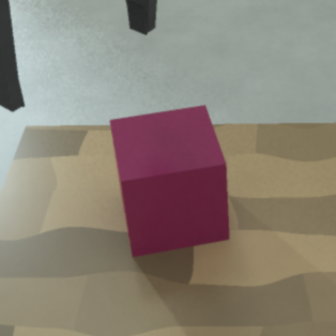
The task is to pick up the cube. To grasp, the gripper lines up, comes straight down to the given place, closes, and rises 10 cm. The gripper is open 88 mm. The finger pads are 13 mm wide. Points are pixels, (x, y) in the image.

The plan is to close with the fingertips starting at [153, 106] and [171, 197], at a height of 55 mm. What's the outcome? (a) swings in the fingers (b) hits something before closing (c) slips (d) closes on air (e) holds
e
